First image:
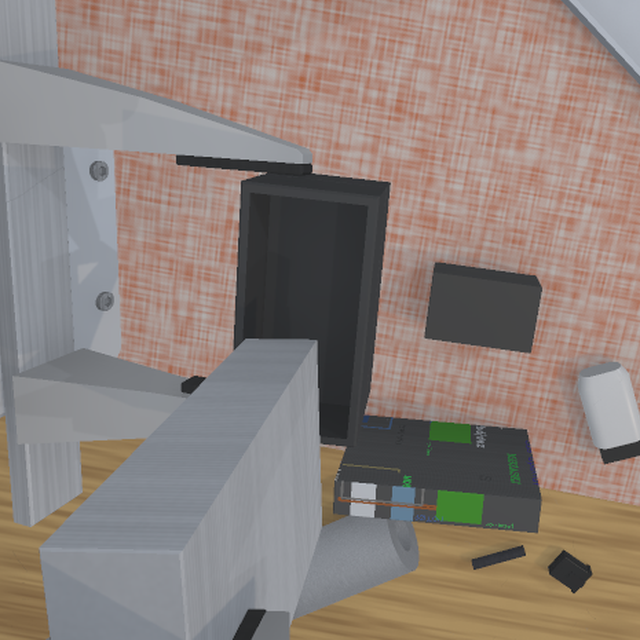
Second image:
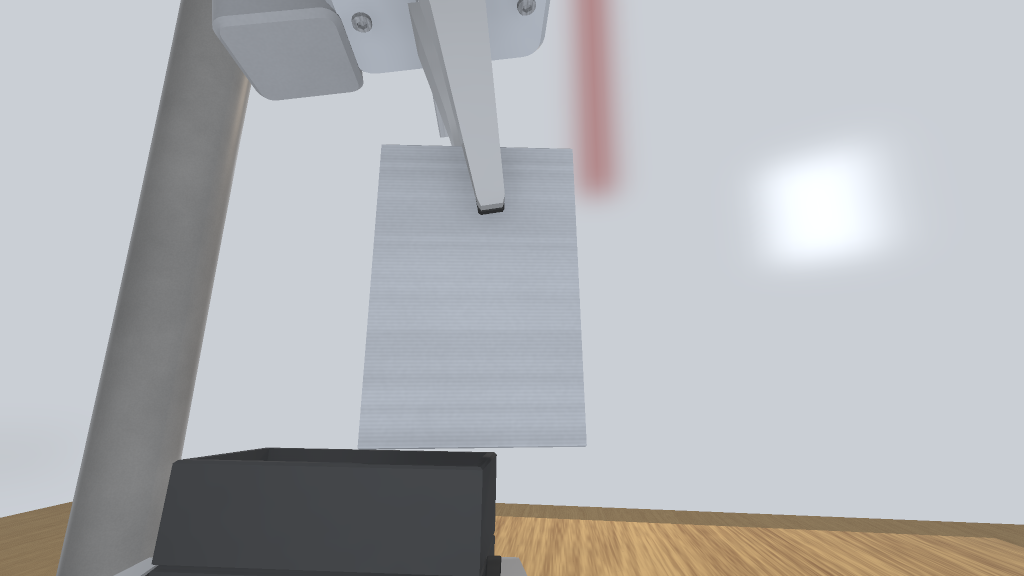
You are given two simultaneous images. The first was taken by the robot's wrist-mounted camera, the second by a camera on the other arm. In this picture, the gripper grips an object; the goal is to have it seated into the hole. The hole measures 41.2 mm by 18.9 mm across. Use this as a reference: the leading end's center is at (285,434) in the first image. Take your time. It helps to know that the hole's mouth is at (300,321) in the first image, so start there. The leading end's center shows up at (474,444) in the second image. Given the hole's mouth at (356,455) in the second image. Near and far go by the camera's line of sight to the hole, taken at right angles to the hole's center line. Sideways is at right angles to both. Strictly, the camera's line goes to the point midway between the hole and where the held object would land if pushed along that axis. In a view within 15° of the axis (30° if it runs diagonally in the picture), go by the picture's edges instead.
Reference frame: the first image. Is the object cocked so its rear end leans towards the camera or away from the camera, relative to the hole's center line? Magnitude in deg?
Towards, 1°
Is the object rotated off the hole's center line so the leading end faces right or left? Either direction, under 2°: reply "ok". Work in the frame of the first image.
ok
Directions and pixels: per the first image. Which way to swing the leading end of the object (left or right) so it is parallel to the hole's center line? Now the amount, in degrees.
Left, 1°
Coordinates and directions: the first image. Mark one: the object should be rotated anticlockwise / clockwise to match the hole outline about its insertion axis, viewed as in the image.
clockwise
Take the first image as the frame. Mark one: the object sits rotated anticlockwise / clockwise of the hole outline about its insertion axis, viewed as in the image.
anticlockwise
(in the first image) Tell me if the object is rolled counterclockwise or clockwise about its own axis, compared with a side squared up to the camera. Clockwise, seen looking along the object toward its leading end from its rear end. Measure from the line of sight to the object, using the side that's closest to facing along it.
Counterclockwise
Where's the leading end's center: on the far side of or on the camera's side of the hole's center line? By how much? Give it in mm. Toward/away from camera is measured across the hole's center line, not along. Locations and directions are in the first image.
Far side, 18.4 mm
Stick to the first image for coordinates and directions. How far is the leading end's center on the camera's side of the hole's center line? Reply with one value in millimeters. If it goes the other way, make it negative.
-18.4
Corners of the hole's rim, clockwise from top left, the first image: (250,192), (368,205), (347,439), (238,427)
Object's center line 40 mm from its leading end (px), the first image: (182,624)
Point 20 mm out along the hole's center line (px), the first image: (266,370)
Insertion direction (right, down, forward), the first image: [0.00, -0.20, 0.98]
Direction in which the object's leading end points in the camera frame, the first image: [0.02, -0.18, 0.98]
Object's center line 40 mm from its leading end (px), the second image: (478,216)
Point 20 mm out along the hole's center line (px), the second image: (369,335)
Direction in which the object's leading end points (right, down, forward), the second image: [0.01, 0.97, -0.25]
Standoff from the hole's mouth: 2.1 mm
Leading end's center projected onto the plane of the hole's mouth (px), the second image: (474,458)
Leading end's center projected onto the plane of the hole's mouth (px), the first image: (288,428)
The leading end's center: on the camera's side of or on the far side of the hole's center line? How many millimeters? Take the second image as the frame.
Camera's side, 5.8 mm
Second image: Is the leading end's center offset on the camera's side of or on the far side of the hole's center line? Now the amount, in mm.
Camera's side, 5.8 mm
